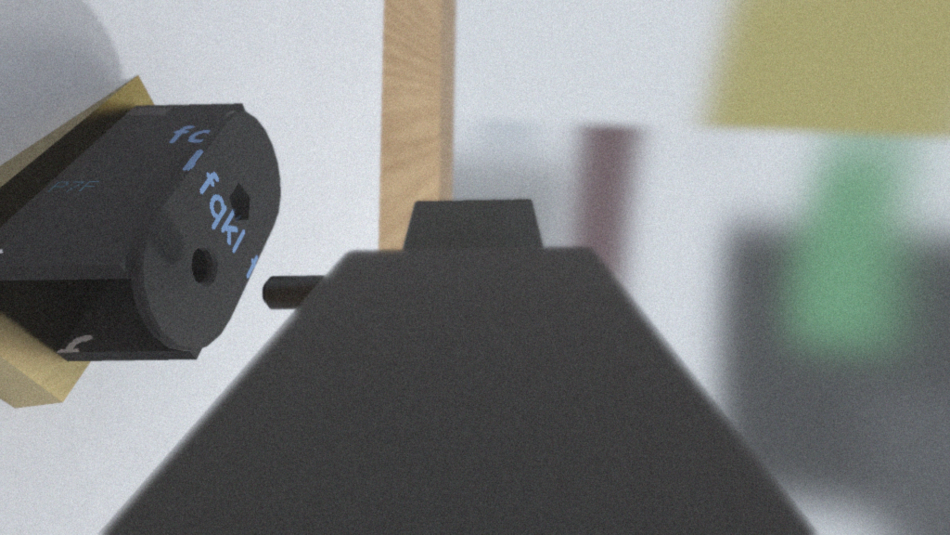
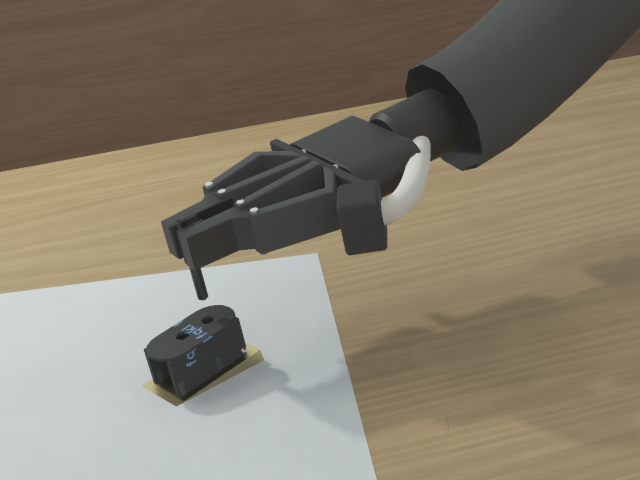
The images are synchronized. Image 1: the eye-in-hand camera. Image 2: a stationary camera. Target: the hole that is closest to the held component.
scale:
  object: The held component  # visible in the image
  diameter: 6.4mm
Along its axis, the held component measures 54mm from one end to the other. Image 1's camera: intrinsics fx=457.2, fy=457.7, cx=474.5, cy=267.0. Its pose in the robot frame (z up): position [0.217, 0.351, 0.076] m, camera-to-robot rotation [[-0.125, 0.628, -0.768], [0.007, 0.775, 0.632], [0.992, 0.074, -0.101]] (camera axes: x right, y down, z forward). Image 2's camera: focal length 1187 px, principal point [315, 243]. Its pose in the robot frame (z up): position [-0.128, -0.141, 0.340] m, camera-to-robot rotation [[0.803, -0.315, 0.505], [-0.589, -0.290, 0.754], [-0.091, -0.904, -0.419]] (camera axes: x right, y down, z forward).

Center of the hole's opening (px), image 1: [205, 265]
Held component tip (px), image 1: [267, 292]
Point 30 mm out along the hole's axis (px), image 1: [364, 262]
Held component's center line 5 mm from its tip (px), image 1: [293, 292]
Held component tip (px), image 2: [203, 298]
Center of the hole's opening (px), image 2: [207, 319]
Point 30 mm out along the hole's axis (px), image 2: [195, 276]
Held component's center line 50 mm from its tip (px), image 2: [183, 224]
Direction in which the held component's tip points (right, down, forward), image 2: [0.18, 0.85, 0.49]
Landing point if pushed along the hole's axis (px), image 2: [207, 314]
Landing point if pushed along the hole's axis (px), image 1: [207, 293]
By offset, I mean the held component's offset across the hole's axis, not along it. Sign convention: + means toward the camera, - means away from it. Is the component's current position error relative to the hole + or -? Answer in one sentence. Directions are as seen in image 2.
The error is -.
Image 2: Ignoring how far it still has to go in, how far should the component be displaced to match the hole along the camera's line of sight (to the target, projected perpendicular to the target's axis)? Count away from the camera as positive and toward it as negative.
-5.3 mm
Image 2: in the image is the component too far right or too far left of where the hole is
too far right
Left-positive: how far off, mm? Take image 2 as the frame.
-1.0 mm
